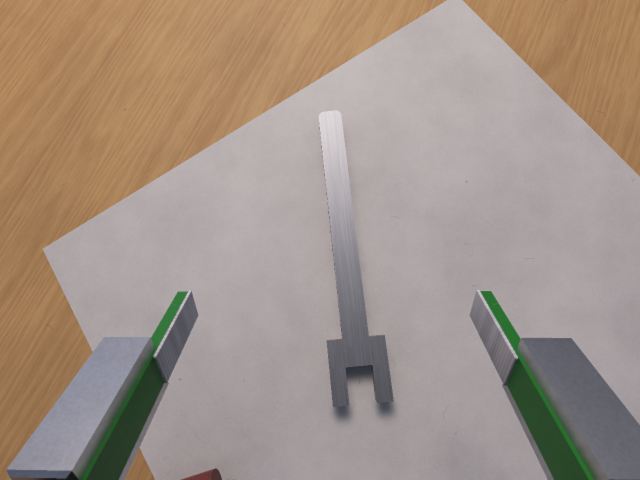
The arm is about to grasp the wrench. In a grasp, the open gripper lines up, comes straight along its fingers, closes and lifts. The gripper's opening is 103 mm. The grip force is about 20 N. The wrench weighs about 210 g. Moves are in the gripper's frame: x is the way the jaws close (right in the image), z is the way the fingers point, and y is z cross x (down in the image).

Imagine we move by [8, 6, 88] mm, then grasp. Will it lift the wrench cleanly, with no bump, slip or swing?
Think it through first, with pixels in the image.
Open fingertips: [259, 212] and [431, 210]
Their height above the table: 12 mm
Way in: clear.
The fingers overlap it by 1 mm from their tips.
They meet a corner or a slope.
That's too steep for friction to hold.
Answer: No.

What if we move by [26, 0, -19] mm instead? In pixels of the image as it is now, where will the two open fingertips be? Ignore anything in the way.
[252, 342] and [575, 342]

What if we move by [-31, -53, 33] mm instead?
[113, 139] and [386, 134]
